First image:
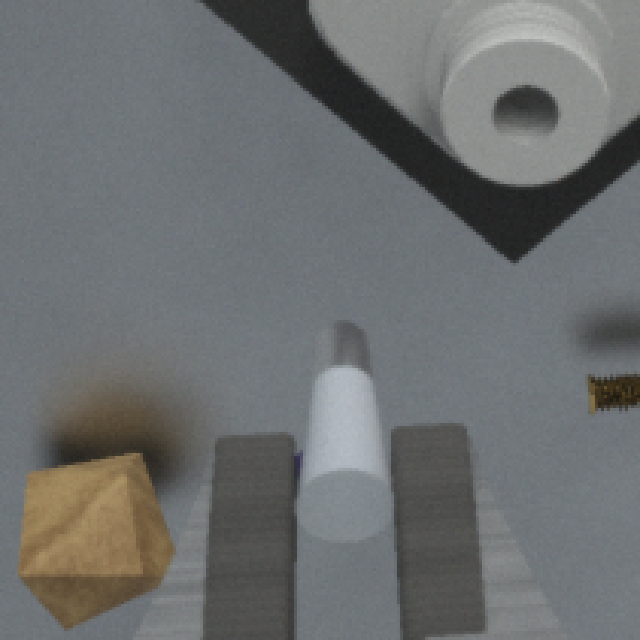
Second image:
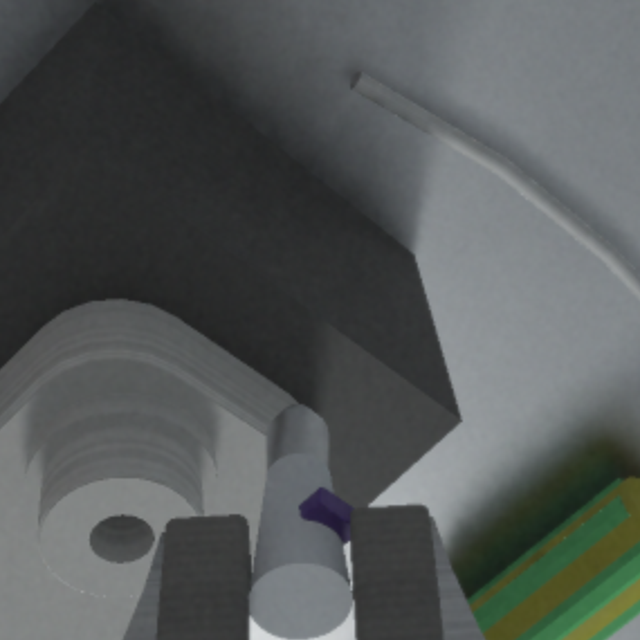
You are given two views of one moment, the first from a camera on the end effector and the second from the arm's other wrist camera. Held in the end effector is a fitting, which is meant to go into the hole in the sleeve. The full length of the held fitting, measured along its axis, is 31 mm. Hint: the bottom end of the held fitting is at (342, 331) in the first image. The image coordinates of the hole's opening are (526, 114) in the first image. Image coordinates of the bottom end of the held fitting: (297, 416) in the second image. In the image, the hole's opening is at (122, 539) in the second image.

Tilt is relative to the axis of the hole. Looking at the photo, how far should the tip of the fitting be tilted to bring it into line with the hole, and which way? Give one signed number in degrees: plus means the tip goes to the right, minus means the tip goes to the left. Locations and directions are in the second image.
-4°

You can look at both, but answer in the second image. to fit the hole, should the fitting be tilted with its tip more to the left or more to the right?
left

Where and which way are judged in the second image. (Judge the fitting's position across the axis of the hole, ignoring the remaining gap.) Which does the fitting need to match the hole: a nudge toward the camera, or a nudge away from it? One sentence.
It needs a nudge away from the camera.

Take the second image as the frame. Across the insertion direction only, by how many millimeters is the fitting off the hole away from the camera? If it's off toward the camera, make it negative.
-25 mm
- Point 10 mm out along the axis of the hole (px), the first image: (529, 156)
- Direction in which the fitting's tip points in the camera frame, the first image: [-0.15, -0.55, 0.82]
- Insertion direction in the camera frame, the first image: [-0.08, -0.56, 0.83]
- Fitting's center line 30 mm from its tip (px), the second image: (300, 597)
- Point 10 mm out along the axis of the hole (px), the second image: (121, 593)
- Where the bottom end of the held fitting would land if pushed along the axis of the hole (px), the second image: (289, 365)
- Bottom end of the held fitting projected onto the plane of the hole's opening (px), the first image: (347, 282)

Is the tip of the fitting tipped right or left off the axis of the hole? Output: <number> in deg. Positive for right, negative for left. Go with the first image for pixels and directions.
-4

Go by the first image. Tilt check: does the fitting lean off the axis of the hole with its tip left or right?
Left

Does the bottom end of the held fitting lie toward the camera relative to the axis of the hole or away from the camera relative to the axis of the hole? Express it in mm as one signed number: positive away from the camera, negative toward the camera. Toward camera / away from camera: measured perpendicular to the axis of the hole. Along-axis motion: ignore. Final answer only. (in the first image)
25
